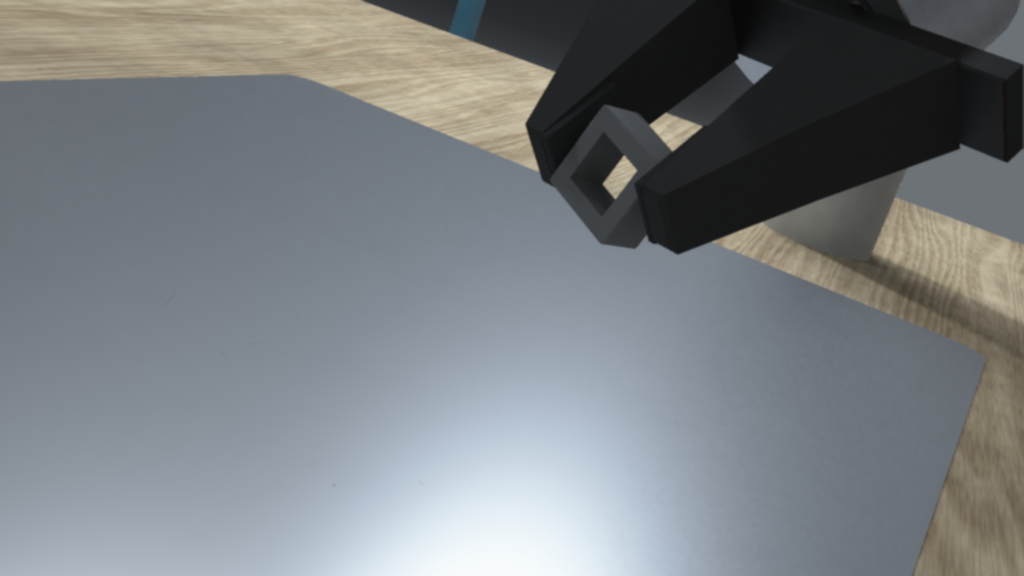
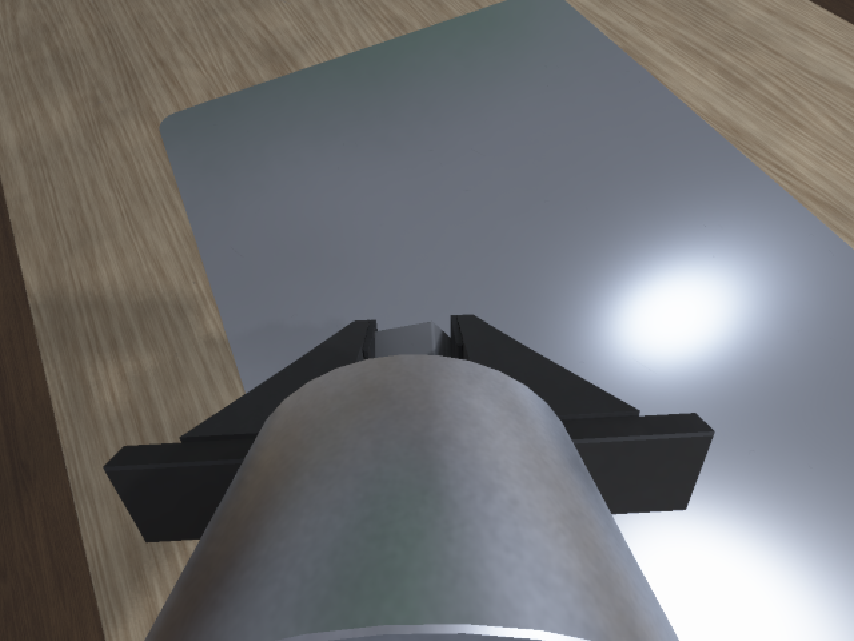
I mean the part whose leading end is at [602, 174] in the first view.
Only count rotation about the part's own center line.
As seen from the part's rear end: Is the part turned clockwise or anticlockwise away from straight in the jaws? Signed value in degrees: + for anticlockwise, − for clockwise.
19
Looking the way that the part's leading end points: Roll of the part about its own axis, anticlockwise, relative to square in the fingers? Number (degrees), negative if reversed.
19
